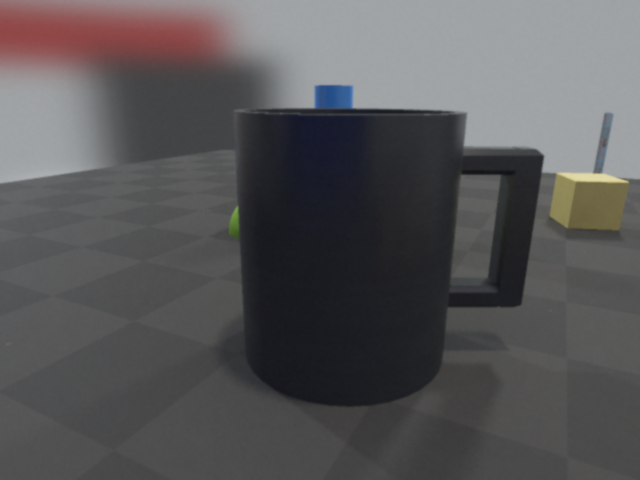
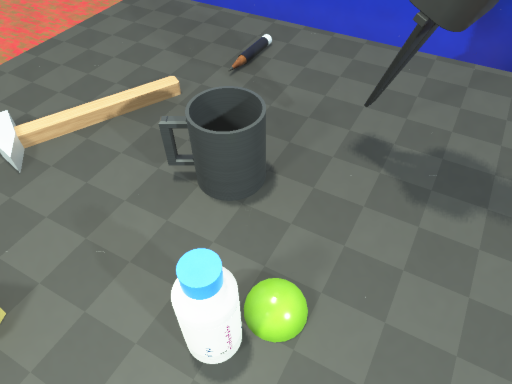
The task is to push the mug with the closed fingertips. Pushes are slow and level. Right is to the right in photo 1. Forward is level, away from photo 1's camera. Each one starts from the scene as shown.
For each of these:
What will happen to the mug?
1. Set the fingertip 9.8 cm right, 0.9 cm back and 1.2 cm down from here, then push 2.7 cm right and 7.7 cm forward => It slides, and turns clockwise by about 40° (seen from above).
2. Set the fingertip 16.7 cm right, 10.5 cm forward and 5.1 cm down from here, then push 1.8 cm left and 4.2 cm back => It slides, and turns counterclockwise by about 15° (seen from above).
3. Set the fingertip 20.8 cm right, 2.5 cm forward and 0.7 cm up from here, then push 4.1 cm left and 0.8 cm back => It slides, and turns clockwise by about 25° (seen from above).
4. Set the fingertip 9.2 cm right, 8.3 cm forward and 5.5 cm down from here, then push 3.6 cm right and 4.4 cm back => It slides, and turns counterclockwise by about 10° (seen from above).
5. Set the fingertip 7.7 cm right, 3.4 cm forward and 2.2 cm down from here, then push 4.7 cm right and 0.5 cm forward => It slides along with almost no turn.
